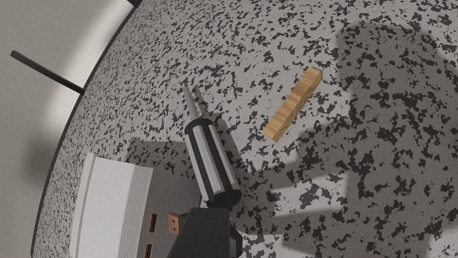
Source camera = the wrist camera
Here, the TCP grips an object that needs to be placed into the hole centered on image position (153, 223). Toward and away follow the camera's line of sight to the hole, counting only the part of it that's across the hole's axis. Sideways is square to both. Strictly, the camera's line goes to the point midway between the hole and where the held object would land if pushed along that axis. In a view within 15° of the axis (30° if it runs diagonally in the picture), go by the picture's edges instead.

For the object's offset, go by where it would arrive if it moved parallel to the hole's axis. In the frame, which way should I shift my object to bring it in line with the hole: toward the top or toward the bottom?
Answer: bottom

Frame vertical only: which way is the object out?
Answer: Toward the top

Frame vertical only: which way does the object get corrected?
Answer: Toward the bottom

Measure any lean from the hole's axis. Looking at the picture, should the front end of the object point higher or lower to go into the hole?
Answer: lower

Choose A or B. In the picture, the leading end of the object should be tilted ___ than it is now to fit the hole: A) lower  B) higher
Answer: A

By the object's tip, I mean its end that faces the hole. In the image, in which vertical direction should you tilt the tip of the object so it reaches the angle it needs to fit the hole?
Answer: Down

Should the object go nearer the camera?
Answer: Yes

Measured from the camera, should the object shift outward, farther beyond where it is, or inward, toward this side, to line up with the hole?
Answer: Inward

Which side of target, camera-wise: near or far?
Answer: Far.

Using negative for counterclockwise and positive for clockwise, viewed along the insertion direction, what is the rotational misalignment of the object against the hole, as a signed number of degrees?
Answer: -21°

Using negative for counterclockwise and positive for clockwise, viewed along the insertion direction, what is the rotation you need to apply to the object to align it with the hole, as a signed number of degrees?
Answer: +21°

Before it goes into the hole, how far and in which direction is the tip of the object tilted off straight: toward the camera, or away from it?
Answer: 2° away from the camera

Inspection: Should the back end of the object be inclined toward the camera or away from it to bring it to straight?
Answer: The back end should be inclined 2° away from the camera.
